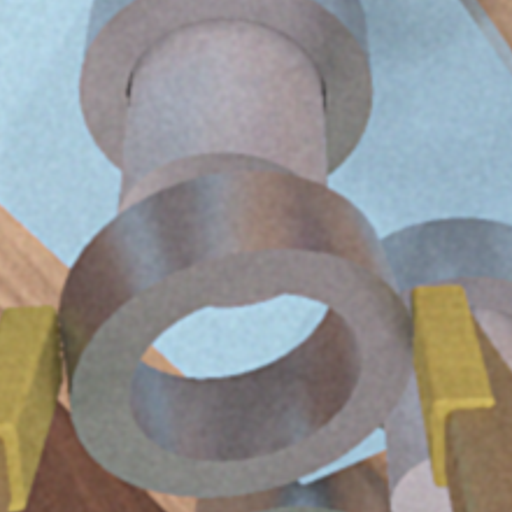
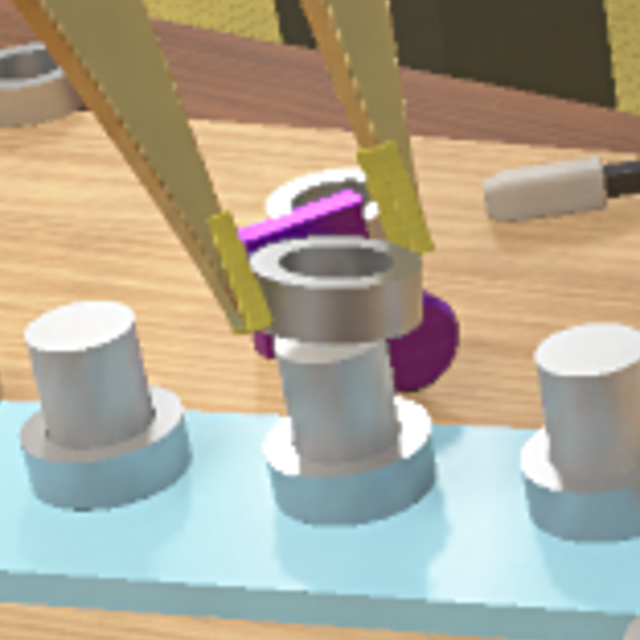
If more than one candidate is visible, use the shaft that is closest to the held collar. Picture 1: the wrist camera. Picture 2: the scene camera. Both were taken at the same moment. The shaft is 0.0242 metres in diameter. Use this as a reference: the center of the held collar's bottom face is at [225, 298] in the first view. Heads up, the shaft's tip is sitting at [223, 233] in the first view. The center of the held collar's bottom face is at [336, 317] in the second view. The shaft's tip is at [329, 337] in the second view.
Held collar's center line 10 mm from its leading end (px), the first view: [243, 362]
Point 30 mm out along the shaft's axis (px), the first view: [218, 445]
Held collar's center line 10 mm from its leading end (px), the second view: [336, 273]
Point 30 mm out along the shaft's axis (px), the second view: [307, 213]
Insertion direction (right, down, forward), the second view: [0.07, 0.88, 0.47]
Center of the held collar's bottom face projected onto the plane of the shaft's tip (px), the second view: [341, 342]
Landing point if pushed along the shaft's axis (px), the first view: [226, 260]
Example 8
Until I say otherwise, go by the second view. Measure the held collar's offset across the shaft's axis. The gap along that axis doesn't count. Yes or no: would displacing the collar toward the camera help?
No
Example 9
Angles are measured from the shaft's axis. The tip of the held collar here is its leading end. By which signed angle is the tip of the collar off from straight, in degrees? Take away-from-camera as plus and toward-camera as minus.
-7.1°
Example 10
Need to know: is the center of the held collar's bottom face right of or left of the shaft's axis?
Right
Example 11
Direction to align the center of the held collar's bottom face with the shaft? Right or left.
Left
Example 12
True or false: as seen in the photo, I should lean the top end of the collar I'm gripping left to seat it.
True
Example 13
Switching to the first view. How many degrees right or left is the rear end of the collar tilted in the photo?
11.5° right.
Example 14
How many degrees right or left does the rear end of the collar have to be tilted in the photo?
11.5° left.
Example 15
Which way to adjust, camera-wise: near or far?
Near.
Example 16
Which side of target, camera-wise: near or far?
Far.
